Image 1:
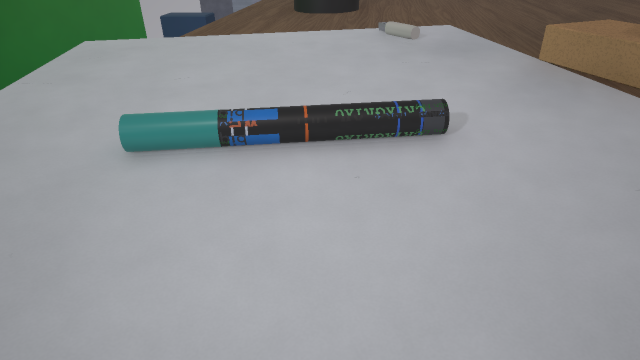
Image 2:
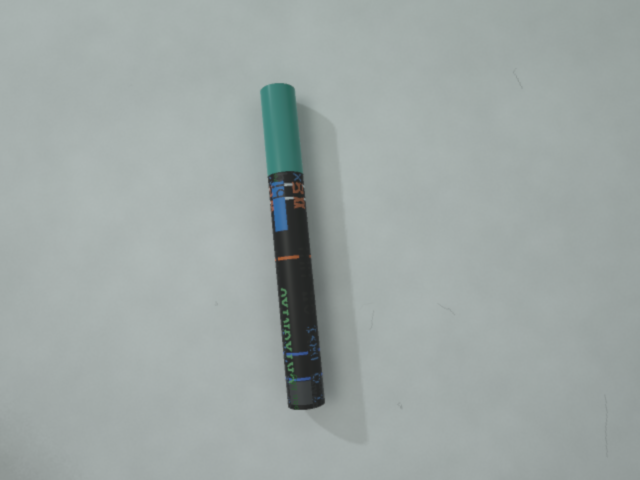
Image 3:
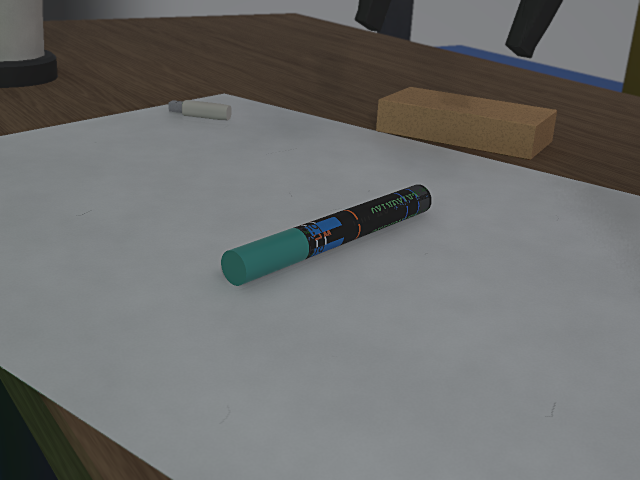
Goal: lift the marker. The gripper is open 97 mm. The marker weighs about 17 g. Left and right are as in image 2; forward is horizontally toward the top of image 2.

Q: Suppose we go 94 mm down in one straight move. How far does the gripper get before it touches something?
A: About 85 mm
